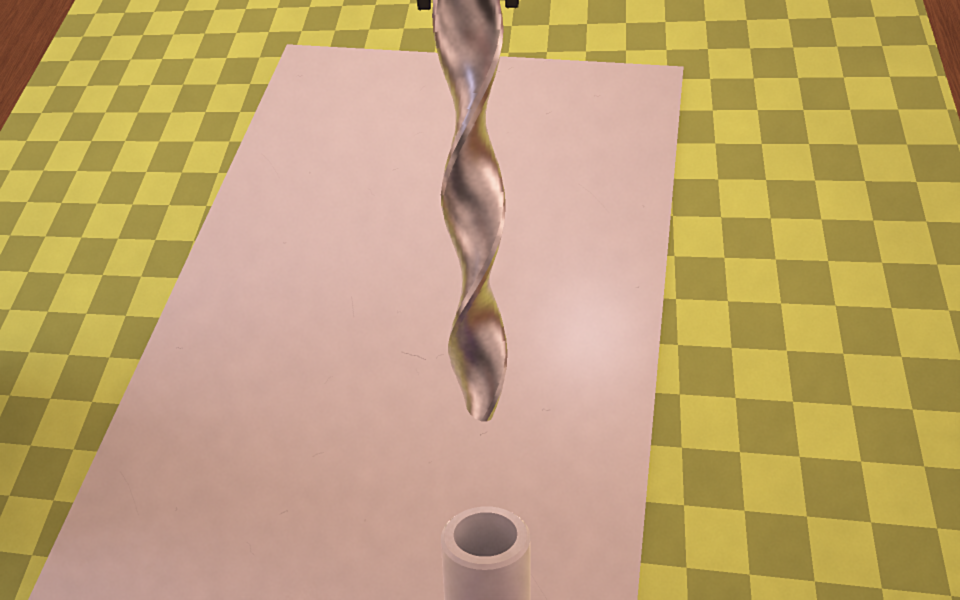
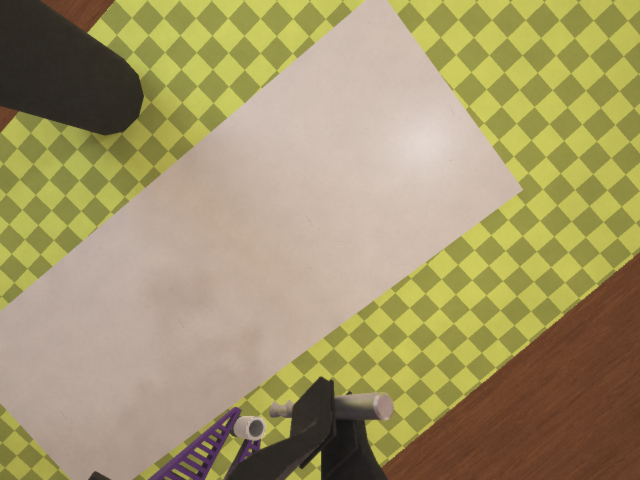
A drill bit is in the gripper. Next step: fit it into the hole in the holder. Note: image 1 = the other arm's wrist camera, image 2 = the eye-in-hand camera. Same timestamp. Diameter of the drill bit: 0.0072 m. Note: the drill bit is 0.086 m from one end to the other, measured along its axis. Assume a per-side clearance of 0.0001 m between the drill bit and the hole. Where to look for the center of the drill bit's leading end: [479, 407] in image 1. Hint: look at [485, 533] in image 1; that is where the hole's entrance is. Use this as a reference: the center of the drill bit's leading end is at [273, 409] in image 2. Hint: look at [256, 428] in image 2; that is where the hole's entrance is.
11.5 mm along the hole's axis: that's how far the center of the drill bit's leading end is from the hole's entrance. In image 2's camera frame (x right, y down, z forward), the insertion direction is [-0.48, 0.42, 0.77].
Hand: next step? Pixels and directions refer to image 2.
Shift the drill bit 0.84 cm down in the image and 0.37 cm closer to the camera. Then guide it straight in.

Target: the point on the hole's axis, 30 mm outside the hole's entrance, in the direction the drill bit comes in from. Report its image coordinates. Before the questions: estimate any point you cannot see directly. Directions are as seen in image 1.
[478, 288]

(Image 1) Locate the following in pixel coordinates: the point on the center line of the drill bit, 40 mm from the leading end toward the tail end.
[469, 62]

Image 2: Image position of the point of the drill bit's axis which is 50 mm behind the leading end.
[322, 407]

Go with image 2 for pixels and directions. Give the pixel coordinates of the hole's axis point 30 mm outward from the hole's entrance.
[279, 430]

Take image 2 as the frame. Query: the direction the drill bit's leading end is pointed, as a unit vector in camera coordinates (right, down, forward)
[-0.48, 0.42, 0.77]

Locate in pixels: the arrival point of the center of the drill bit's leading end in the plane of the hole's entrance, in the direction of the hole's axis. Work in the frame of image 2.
[265, 409]

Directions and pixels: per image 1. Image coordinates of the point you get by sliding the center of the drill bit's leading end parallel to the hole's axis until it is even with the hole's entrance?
[481, 485]

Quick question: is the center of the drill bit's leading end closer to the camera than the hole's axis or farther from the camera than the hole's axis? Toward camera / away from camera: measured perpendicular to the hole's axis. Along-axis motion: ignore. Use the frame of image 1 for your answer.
farther

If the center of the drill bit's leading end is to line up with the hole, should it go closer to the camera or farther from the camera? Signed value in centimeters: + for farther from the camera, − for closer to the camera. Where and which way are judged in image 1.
-0.91
